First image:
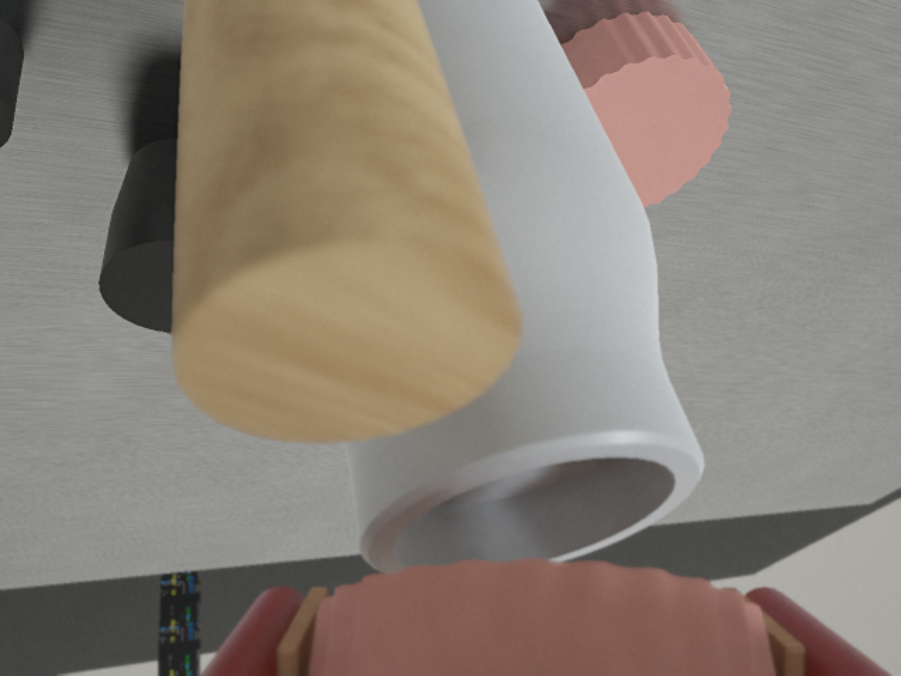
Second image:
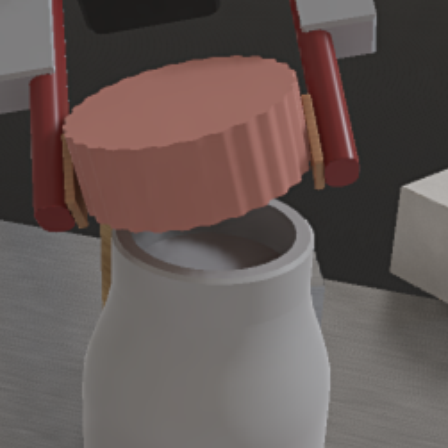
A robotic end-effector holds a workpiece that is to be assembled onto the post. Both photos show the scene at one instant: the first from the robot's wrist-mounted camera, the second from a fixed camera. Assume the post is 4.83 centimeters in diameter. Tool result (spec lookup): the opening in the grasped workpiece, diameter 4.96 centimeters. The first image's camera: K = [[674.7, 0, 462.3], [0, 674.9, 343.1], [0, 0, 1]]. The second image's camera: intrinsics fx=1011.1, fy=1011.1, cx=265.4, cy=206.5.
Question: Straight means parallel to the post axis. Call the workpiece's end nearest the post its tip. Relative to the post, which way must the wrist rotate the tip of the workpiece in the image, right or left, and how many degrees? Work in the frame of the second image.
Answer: Left, 14 degrees

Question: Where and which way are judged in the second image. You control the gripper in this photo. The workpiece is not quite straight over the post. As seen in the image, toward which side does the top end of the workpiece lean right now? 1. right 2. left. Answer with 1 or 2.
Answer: 2

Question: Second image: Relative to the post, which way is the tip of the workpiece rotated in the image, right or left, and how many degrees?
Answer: Right, 14 degrees

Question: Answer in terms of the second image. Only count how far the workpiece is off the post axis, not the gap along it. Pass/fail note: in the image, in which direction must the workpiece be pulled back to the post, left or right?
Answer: Right

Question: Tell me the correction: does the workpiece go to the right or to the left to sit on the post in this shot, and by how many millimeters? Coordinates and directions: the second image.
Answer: To the right, 4.2 millimeters

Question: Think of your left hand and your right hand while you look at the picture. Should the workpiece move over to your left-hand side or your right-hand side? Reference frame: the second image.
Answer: It should move over to the right-hand side.

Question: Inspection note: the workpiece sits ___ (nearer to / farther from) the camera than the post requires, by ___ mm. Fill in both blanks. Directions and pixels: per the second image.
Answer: Farther from, 1.0 mm

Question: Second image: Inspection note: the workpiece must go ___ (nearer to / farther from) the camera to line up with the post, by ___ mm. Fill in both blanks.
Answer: Nearer to, 1.0 mm
